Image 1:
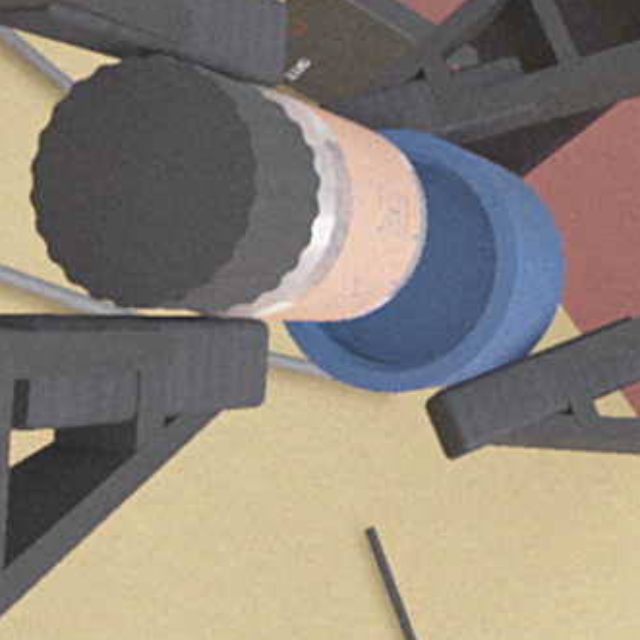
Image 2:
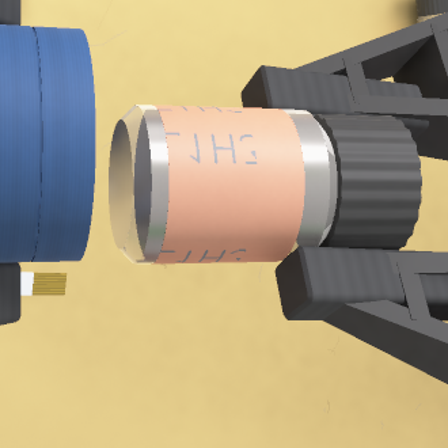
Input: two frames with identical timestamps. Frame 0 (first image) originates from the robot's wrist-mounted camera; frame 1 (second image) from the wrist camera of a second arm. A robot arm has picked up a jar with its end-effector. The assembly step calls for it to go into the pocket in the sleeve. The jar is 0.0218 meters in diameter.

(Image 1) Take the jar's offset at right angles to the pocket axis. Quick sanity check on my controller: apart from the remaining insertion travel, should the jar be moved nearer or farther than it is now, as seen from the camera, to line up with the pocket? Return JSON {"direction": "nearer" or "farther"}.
{"direction": "nearer"}
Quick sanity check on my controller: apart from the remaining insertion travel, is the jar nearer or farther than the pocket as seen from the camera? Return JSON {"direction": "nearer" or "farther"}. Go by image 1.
{"direction": "farther"}
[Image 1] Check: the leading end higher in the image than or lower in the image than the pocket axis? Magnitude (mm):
3.2 mm higher
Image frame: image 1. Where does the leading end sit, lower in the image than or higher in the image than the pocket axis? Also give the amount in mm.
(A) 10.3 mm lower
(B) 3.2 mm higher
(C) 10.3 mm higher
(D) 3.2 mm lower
B
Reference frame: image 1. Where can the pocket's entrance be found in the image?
x=389, y=260
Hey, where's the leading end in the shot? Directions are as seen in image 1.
x=340, y=223
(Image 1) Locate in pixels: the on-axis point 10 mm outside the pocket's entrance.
x=356, y=255
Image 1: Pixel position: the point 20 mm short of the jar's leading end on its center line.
x=257, y=205
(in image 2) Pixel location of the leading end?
x=119, y=184
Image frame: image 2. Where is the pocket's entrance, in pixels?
x=77, y=146
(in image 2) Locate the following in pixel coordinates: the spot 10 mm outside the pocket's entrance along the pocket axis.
x=150, y=147
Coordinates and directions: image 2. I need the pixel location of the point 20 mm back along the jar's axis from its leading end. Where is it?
x=257, y=185
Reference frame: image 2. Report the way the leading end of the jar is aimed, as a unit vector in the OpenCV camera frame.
[-0.96, 0.00, -0.26]
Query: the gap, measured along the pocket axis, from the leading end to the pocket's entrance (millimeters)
6.0
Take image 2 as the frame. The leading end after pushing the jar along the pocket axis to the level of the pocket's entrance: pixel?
x=75, y=184
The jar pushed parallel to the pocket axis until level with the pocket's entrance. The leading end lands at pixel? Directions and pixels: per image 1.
x=361, y=227
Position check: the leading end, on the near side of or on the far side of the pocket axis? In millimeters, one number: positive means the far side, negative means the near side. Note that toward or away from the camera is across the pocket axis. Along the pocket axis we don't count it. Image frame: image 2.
1.4
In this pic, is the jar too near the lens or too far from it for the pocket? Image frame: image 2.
Too far
